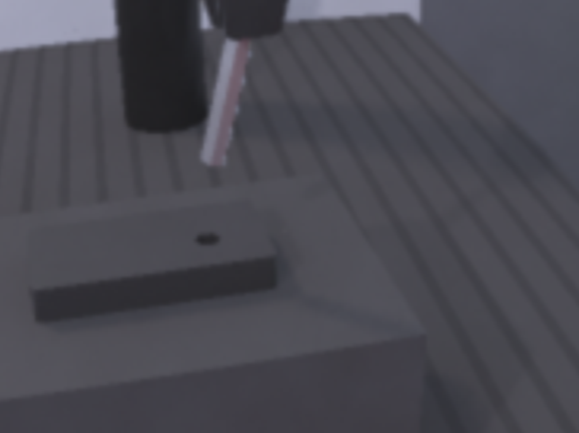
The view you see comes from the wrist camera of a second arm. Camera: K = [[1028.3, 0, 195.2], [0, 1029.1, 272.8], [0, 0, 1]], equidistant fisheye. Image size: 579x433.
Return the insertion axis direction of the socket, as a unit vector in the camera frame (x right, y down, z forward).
[0.07, 0.86, 0.51]
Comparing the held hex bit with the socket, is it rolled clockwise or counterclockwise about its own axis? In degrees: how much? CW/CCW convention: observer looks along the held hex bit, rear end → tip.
Hard to tell from this view: somewhere between 30.0° clockwise and 27.0° counterclockwise. I'd look again from closer, or from another side.
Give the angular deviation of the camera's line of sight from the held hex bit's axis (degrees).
56.4
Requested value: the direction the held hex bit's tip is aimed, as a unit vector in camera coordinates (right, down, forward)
[-0.17, 0.75, 0.64]
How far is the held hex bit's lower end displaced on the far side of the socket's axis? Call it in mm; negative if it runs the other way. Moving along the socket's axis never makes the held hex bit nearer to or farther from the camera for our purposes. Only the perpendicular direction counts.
-2
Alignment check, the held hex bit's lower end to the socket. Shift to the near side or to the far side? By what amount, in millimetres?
2 mm to the far side
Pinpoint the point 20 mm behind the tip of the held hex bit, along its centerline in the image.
[225, 103]
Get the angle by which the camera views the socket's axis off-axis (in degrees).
60.9
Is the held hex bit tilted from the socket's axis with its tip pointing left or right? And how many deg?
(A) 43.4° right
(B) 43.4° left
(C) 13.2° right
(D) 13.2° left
D
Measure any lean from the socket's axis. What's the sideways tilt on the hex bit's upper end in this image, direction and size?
Right, 13.2°
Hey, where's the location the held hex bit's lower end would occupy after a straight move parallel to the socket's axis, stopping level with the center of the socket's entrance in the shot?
[218, 241]
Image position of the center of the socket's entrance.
[207, 239]
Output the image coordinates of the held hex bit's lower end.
[213, 160]
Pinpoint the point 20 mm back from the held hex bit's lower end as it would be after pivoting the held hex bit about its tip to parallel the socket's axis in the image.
[209, 97]
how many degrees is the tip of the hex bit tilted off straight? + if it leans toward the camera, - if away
-10.0°
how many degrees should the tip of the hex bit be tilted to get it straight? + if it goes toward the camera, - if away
+10.0°
